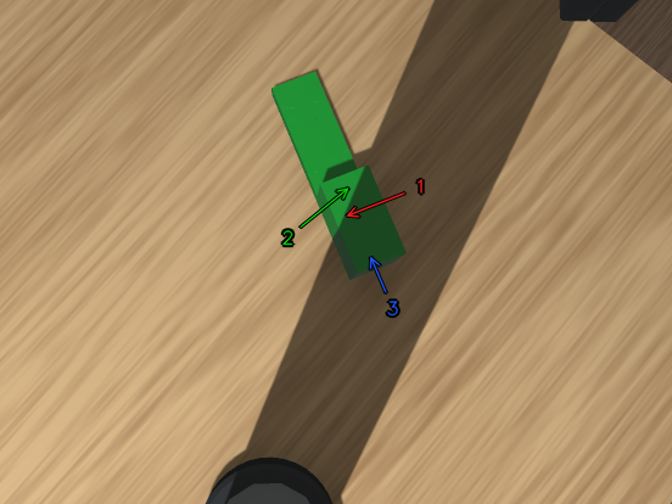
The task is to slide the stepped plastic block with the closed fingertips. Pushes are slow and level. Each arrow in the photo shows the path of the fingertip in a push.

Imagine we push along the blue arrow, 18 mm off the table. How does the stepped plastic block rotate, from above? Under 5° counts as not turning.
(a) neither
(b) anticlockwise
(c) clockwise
a
